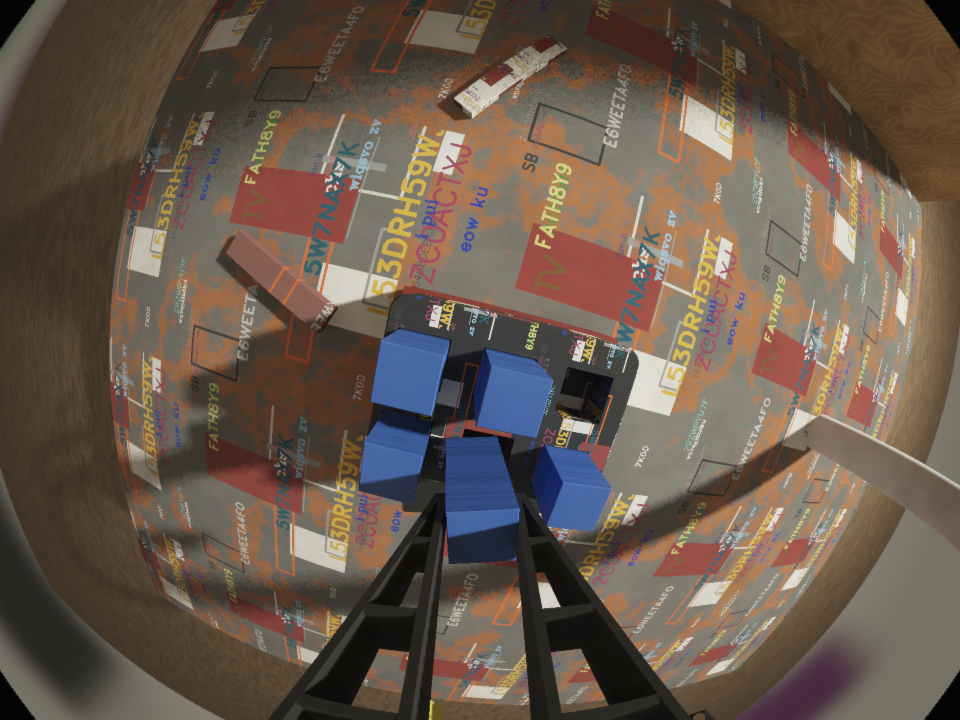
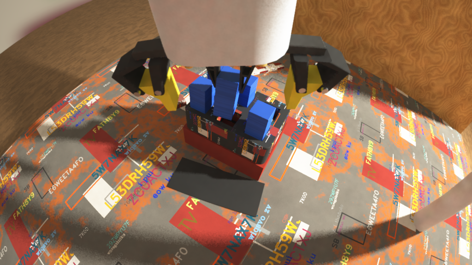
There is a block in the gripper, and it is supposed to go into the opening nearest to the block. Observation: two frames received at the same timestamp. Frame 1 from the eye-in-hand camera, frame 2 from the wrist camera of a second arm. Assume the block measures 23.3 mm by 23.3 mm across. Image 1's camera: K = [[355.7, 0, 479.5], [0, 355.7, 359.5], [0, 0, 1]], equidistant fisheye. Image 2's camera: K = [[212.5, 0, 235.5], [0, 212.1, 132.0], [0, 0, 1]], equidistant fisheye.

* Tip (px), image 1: (471, 459)
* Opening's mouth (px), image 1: (483, 456)
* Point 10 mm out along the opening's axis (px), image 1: (484, 465)
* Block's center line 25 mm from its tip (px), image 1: (475, 487)
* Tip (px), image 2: (224, 111)
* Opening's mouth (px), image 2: (228, 116)
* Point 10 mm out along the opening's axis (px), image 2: (229, 111)
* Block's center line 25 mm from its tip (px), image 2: (227, 96)
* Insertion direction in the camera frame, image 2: [-0.10, 0.63, 0.77]
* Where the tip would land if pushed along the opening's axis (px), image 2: (224, 114)
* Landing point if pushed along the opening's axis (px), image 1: (471, 453)
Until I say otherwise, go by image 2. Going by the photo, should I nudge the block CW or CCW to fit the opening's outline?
Nudge it 14° CW.
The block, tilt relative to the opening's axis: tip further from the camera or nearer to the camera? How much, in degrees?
1° further
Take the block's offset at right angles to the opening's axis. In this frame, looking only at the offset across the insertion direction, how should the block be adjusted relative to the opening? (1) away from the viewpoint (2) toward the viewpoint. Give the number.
2
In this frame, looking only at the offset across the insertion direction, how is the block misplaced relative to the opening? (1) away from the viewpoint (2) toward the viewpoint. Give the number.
1
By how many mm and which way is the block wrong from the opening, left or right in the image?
5.5 mm left
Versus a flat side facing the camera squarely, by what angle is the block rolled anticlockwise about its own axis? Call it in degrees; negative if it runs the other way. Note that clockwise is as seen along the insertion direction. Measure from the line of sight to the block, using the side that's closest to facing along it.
-11
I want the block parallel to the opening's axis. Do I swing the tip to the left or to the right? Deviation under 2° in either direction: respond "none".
Right
